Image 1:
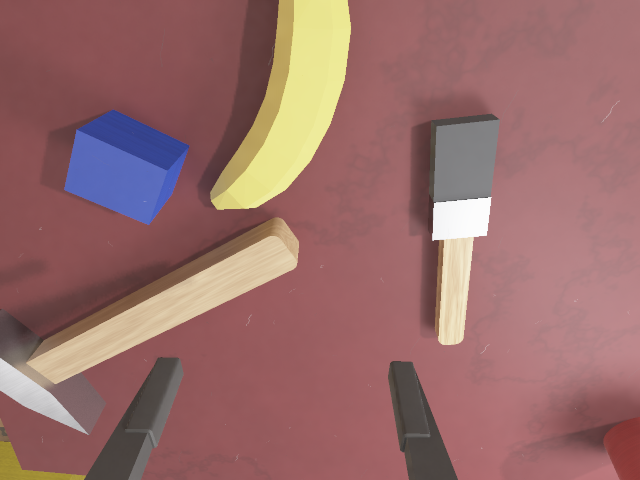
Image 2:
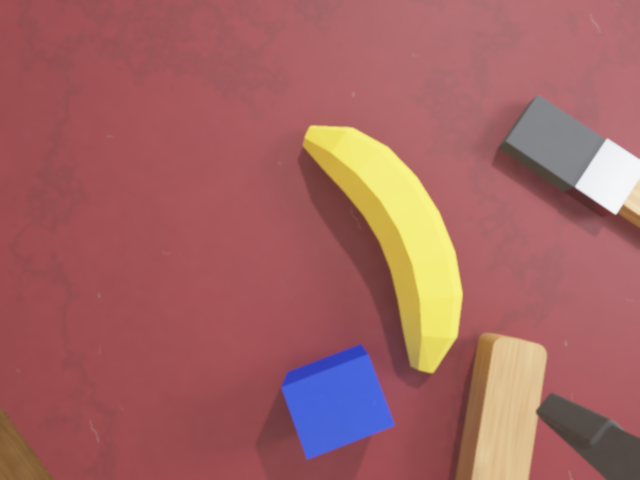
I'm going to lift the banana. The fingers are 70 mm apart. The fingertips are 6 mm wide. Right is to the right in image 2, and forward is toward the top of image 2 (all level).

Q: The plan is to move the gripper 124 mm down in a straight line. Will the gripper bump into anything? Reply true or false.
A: true
